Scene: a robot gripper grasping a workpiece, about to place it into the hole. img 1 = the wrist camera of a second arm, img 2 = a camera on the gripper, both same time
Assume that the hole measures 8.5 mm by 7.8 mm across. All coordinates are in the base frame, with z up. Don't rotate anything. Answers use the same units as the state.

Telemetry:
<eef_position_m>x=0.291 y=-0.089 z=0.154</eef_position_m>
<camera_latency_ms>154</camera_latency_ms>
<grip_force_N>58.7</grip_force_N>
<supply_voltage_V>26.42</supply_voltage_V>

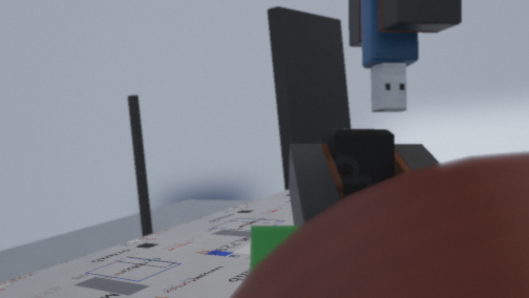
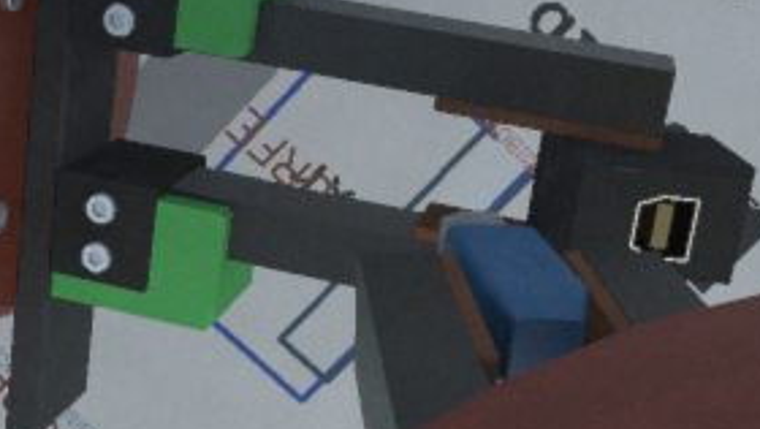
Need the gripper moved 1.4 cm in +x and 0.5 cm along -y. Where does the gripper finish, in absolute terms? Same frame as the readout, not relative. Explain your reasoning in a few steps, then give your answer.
Now at x=0.291 y=-0.089 z=0.154
Move by x=0.014 y=-0.005 z=0.000
x: 0.291 + 0.014 = 0.305
y: -0.089 - 0.005 = -0.094
z: 0.154 + 0.000 = 0.154
Answer: x=0.305 y=-0.094 z=0.154
